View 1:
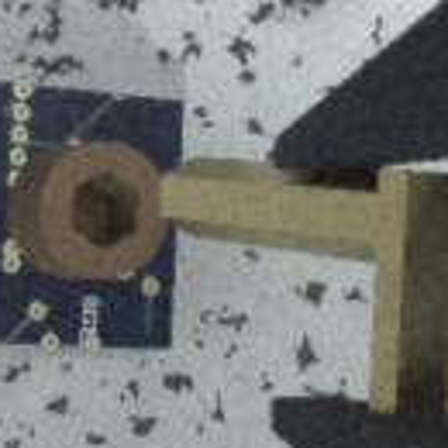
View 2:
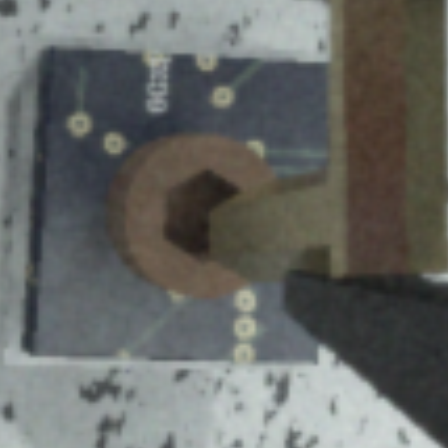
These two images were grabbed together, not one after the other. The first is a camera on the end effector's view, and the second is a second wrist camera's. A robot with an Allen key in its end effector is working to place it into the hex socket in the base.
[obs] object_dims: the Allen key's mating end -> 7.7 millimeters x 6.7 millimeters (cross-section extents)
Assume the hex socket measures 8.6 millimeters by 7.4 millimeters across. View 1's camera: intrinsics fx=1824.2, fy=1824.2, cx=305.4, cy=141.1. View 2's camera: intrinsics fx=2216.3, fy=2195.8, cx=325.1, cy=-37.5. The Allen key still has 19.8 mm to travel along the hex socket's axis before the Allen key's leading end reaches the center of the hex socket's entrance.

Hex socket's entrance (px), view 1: (105, 209)
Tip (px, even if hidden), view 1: (190, 196)
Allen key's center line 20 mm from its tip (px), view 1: (290, 206)
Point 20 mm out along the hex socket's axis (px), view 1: (185, 204)
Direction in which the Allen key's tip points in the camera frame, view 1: [-0.49, -0.02, 0.87]
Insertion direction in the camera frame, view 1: [-0.48, 0.06, 0.88]
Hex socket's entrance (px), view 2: (206, 216)
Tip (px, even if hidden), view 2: (250, 235)
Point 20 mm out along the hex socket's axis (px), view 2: (257, 224)
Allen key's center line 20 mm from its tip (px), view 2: (308, 225)
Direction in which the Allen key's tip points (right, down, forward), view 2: [-0.24, 0.15, 0.96]
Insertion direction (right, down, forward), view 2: [-0.26, 0.08, 0.96]
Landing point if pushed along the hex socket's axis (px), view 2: (199, 225)
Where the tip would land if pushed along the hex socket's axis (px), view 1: (110, 202)
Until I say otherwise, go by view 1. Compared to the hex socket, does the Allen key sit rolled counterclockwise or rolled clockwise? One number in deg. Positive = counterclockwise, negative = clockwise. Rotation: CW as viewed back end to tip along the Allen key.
2
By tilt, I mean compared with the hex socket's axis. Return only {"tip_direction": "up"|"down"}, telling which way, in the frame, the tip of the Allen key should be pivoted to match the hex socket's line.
{"tip_direction": "down"}
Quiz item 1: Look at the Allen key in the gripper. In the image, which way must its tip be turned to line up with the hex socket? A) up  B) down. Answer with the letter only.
B
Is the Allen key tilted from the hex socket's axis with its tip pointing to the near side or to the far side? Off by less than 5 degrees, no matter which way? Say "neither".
neither
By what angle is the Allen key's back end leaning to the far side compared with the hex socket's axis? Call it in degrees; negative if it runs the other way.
1
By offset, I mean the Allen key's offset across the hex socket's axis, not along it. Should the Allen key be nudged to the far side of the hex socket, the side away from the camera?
No
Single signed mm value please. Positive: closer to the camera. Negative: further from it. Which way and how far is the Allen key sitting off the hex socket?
-0.6
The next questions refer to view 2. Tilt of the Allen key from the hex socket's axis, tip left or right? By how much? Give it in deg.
1 degree right
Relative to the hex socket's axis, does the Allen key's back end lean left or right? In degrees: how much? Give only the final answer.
1 degree left
